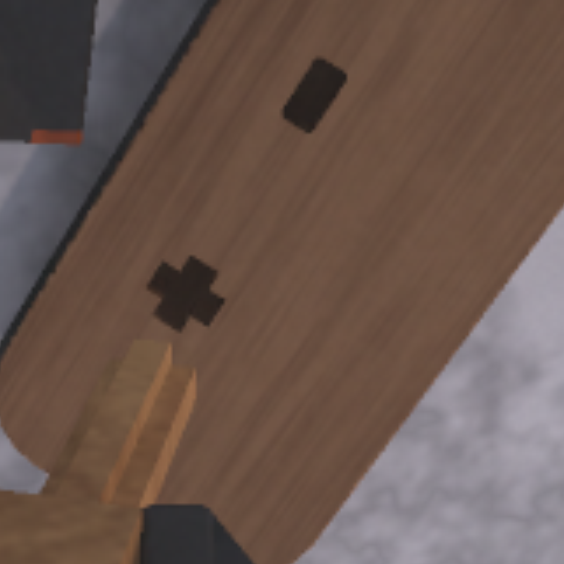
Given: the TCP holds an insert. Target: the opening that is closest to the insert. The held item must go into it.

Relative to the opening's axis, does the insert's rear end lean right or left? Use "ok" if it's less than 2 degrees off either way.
left

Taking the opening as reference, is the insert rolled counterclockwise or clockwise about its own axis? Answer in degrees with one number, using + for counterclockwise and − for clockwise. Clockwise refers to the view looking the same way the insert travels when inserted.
+30

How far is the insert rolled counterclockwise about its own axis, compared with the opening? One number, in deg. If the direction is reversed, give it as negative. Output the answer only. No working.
+30

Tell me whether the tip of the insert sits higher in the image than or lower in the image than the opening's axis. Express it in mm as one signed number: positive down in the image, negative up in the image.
0.0

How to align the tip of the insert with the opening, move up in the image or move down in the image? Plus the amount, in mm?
0.0 mm

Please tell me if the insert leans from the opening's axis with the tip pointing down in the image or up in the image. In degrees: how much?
up, 12 degrees

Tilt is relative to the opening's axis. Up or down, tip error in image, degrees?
Up 12°

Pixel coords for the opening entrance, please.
(185, 294)

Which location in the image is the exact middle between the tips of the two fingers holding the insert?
(49, 530)

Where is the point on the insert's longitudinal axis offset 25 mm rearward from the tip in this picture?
(83, 529)

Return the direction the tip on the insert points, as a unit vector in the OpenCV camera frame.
[0.28, -0.46, 0.84]

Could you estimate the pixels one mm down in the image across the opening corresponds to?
8.5

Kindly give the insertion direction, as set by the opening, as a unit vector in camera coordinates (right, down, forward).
[0.18, -0.28, 0.94]

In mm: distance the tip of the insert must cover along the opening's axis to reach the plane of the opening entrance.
Hard to tell from nearly end-on: about 26 to 44 mm. A side view would help.

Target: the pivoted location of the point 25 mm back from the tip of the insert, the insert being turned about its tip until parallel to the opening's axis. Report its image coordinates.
(116, 474)

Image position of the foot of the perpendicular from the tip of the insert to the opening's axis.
(152, 378)

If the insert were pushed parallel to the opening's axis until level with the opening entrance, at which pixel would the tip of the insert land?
(185, 293)
